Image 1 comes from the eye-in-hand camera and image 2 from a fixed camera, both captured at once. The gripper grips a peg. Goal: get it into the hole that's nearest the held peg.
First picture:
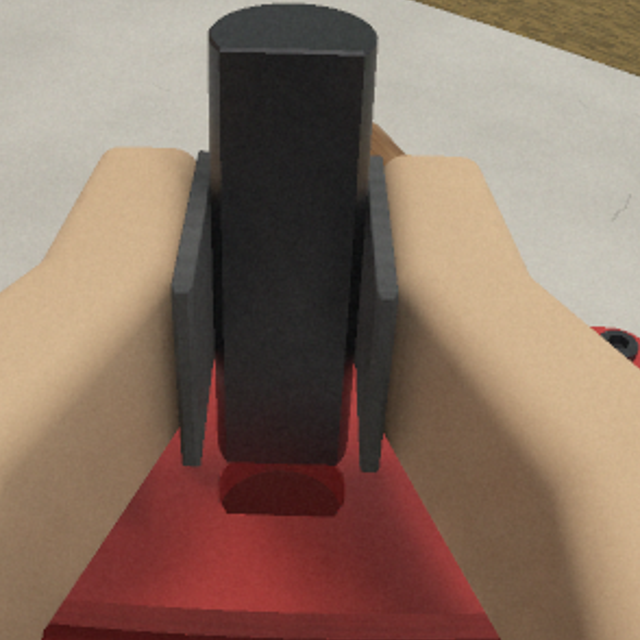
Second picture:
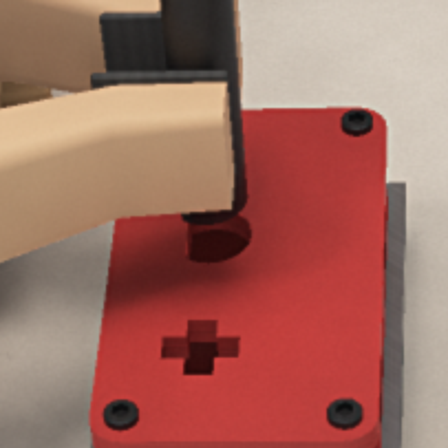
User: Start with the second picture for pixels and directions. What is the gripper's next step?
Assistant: It's lined up and straight, so push it straight in.
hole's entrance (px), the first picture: (281, 486)
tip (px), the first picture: (282, 438)
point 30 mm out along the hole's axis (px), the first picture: (286, 274)
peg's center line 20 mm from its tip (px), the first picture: (286, 292)
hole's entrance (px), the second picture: (211, 234)
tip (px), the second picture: (207, 199)
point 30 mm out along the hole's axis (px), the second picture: (198, 94)
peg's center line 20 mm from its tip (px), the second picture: (198, 104)
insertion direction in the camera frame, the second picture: [0.07, 0.59, 0.81]
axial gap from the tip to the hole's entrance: 7.9 mm
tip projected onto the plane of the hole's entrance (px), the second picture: (210, 234)
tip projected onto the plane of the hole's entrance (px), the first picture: (281, 487)
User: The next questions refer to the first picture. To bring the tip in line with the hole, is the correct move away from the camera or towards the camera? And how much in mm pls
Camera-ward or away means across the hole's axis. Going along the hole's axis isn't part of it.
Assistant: 0.1 mm away
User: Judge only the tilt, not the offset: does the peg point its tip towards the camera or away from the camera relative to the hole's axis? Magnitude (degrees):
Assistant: 0.0°
